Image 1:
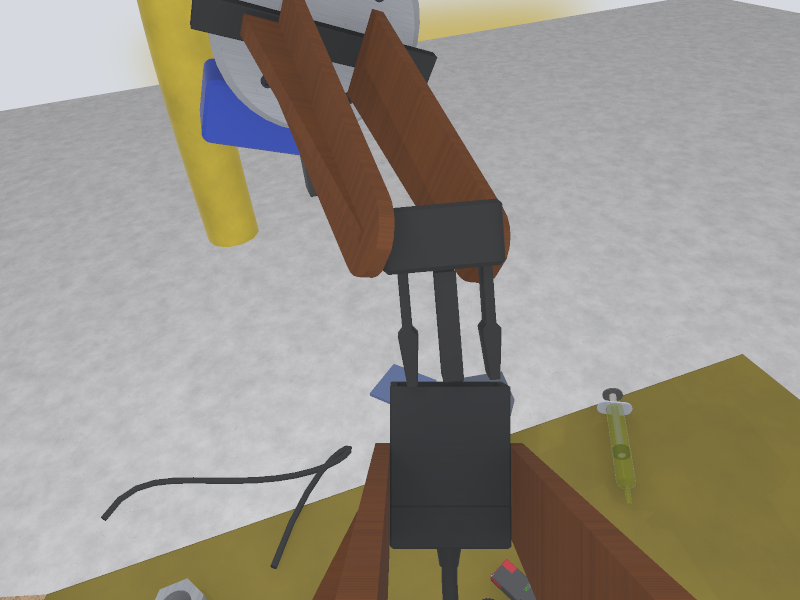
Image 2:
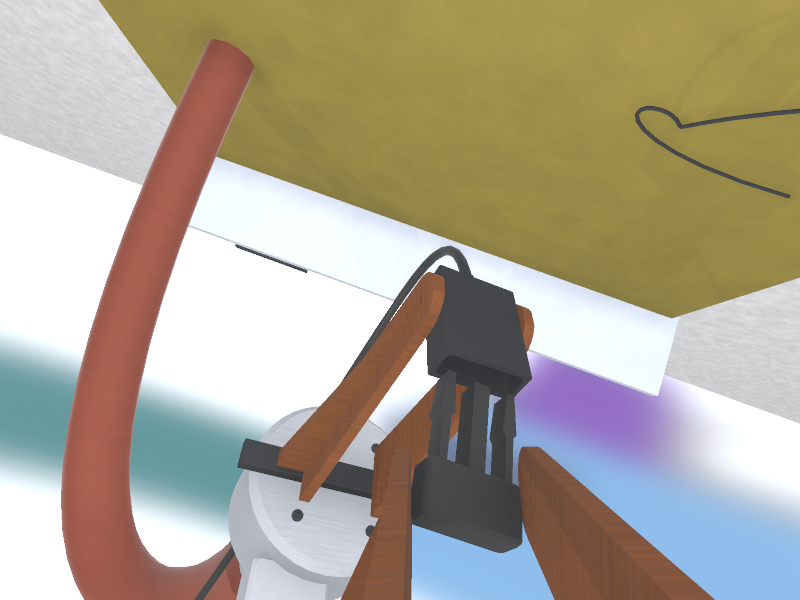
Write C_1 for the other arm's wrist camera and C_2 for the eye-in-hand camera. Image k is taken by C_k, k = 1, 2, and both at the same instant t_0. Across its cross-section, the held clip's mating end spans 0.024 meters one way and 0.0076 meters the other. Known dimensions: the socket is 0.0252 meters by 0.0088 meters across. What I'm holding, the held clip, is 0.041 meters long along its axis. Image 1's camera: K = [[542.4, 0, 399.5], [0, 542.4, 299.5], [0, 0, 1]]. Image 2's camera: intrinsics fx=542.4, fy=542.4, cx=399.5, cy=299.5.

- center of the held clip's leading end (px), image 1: (452, 378)
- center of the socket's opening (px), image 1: (448, 384)
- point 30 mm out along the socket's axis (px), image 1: (447, 262)
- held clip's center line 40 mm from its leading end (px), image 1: (438, 209)
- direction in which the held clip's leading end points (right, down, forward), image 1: [0.09, 0.99, 0.12]
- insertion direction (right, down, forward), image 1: [0.00, 1.00, -0.04]
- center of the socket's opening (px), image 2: (480, 375)
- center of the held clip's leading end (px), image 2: (475, 389)
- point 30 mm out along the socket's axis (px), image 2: (492, 470)
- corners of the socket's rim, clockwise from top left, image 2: (448, 353), (525, 379), (509, 396), (433, 372)
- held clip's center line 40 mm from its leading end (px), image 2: (464, 529)
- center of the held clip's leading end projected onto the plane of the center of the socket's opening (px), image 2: (475, 384)
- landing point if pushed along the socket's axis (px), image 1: (452, 386)

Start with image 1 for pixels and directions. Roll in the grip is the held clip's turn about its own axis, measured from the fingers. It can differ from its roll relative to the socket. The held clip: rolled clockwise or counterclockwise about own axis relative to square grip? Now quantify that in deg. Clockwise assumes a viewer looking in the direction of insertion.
clockwise, 27°

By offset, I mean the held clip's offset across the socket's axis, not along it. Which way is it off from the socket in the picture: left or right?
Right

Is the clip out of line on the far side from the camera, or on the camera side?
On the camera side, 4 mm.

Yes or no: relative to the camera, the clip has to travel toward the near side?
No

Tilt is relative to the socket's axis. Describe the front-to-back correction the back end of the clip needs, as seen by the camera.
Leaning away from the camera
